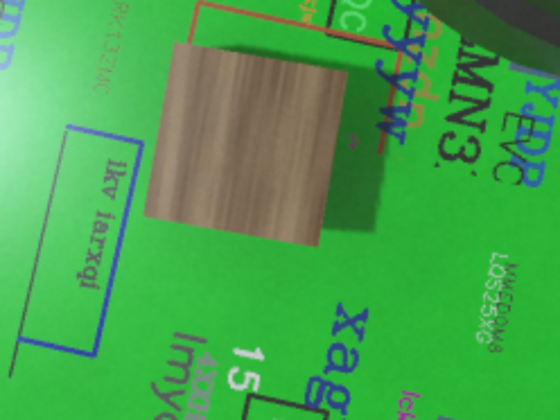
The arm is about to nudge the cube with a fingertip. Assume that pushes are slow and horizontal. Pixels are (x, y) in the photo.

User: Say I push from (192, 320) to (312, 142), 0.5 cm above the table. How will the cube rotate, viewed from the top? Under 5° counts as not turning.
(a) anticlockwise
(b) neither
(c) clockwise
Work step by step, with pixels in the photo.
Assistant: In the photo, it goes mostly up.
The center of mass is at (244, 141).
The push's line passes right of the center of mass.
Pushing up, right of the center of mass, turns it counterclockwise.
Answer: a
